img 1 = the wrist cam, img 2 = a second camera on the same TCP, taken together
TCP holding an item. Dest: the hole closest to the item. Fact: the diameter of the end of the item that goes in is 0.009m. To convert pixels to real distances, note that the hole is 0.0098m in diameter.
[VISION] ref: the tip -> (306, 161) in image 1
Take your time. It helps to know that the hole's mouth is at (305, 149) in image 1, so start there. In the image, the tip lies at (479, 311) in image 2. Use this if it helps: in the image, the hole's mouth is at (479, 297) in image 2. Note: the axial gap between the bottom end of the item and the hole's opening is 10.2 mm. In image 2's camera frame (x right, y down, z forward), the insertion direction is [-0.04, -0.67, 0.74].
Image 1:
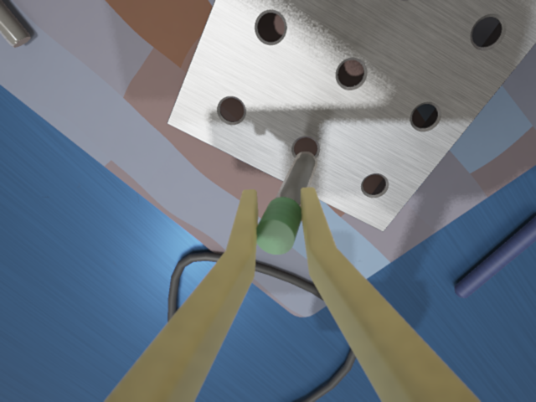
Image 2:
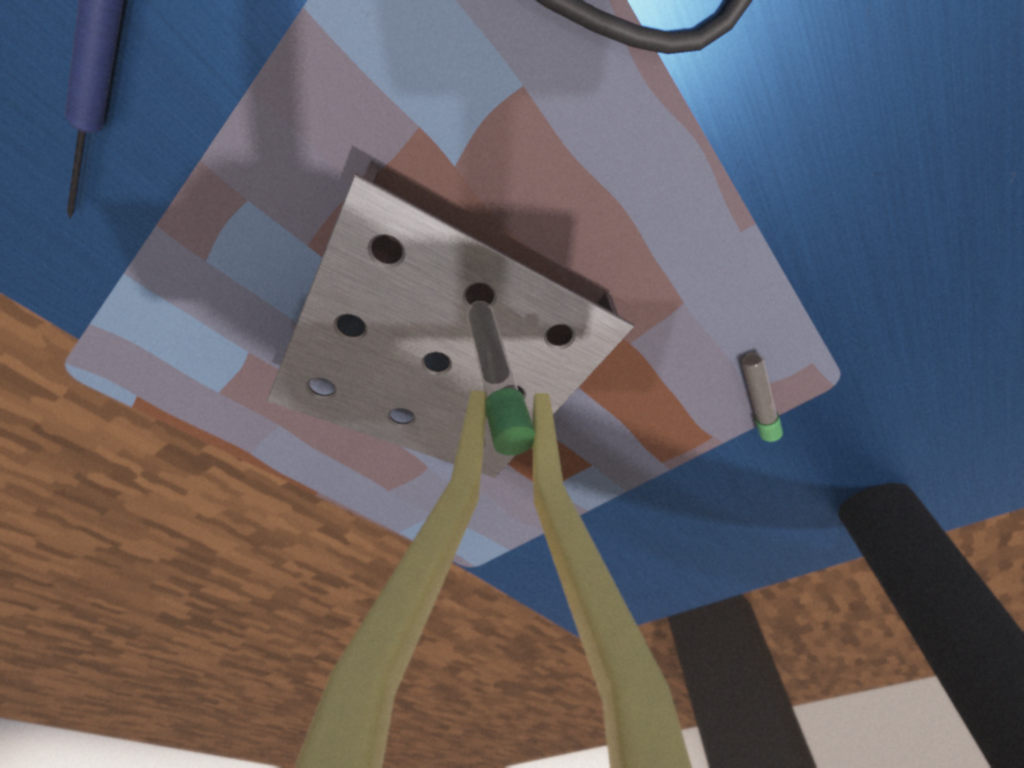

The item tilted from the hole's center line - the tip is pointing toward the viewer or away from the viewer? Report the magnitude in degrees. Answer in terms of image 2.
Toward, 1 deg
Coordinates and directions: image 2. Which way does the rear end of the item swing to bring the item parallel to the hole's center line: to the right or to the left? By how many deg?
Left, 9 deg
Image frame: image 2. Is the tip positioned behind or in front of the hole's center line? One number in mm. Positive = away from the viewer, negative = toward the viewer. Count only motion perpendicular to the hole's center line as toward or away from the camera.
-1
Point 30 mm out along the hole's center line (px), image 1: (306, 180)
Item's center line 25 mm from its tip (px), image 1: (295, 188)
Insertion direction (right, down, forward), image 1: [0.07, -0.48, 0.88]
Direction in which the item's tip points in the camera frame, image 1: [0.23, -0.45, 0.86]
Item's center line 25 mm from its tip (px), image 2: (492, 360)
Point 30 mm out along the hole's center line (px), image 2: (479, 351)
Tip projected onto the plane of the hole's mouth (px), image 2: (479, 294)
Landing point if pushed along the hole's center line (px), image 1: (305, 152)
